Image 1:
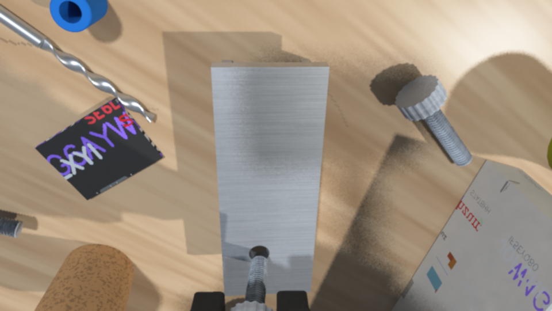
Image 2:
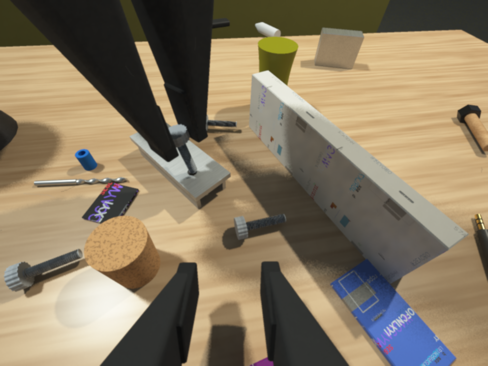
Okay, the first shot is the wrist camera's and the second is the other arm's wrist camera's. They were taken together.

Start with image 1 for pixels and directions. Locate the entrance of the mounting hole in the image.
(259, 253)
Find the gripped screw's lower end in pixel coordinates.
(259, 263)
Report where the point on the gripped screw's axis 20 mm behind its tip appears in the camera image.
(254, 304)
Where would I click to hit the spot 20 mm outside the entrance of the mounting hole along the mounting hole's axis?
(262, 301)
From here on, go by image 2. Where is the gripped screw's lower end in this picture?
(193, 170)
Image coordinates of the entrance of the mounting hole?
(192, 171)
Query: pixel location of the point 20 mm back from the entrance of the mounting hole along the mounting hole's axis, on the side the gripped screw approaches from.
(187, 150)
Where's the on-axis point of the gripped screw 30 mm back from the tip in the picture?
(176, 135)
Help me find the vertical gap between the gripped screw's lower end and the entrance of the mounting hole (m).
0.0028 m
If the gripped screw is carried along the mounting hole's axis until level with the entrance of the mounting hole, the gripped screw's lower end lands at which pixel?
(193, 172)
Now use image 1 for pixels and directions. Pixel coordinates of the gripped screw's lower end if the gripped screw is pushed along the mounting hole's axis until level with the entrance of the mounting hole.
(259, 257)
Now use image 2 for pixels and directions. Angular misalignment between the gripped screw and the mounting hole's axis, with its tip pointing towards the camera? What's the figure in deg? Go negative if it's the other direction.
4.5
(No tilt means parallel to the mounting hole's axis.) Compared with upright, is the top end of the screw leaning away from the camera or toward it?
away
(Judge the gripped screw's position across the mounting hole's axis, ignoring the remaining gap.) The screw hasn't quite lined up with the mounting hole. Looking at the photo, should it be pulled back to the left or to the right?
It should be pulled back to the left.
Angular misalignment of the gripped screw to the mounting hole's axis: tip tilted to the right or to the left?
right
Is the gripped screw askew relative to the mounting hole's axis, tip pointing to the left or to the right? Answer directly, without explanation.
right
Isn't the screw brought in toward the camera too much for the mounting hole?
Yes
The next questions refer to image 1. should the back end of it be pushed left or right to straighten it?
right
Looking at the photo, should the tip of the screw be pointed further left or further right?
It should be pointed further left.
